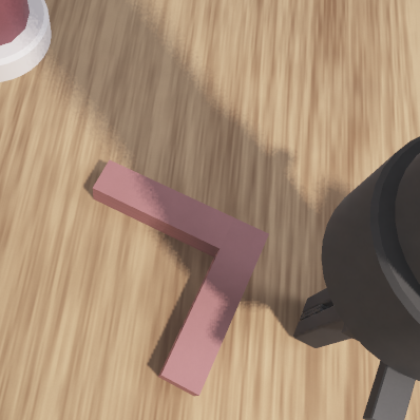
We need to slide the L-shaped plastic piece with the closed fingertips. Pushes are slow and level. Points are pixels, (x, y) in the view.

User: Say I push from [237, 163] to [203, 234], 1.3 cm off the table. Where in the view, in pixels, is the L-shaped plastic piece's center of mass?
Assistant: [189, 258]

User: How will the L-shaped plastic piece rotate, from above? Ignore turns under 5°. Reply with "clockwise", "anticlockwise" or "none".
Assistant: none
